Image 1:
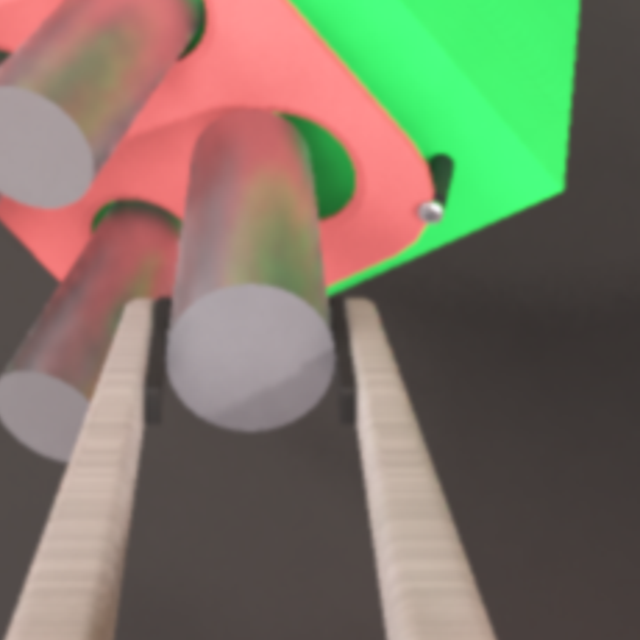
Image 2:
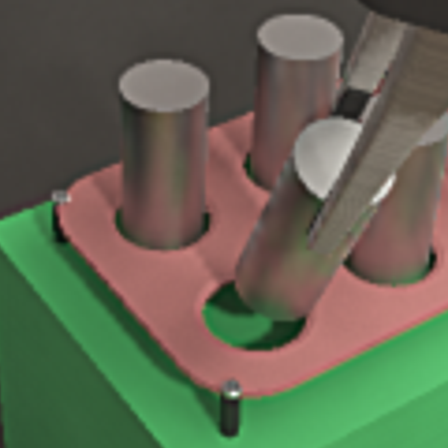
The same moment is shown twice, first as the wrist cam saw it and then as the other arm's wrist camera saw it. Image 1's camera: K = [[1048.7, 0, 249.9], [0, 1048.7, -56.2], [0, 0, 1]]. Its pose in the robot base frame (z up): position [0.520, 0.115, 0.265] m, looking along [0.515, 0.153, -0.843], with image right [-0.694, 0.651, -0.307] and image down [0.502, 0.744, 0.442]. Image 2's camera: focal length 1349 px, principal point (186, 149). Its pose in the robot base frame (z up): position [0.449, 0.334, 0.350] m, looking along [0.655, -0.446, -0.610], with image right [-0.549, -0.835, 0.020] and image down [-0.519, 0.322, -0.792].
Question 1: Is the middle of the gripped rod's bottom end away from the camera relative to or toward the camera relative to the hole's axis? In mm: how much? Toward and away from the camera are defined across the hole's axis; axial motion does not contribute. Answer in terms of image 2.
Away, 5 mm
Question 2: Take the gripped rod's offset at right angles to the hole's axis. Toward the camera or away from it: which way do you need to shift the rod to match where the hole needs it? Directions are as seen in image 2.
Toward
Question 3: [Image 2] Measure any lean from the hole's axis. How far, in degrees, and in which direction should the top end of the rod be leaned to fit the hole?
12.0° to the left
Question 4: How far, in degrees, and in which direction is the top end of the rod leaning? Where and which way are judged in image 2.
12.0° to the right
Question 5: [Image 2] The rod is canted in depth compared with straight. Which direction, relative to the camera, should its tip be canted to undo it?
Toward the camera
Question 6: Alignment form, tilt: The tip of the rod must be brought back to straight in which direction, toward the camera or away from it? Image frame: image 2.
The tip must be brought back 18.7° toward the camera.
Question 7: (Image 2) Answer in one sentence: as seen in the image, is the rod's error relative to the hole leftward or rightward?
Its error is rightward.
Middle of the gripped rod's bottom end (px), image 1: (250, 165)
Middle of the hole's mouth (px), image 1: (288, 172)
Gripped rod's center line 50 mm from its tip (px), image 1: (250, 327)
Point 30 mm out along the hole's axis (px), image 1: (238, 284)
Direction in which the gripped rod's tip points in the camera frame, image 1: [0.00, -0.25, 0.97]
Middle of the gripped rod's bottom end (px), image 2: (278, 280)
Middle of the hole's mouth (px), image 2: (254, 310)
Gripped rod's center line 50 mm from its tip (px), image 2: (335, 178)
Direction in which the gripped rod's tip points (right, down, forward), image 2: [-0.19, 0.53, 0.83]
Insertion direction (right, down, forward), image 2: [-0.02, 0.79, 0.61]
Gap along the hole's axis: 6 mm
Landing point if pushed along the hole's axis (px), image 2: (276, 297)
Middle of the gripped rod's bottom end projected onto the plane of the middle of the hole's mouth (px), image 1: (259, 146)
